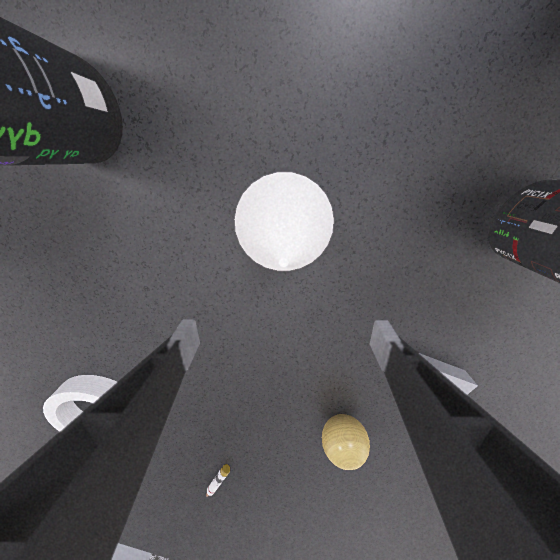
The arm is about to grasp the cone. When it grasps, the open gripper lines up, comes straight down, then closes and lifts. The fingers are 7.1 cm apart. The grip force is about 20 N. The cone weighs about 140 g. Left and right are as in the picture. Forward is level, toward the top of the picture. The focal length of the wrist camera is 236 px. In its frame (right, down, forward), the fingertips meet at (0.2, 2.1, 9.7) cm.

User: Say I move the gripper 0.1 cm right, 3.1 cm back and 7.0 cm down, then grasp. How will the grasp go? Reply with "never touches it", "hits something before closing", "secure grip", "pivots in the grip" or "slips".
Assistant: never touches it
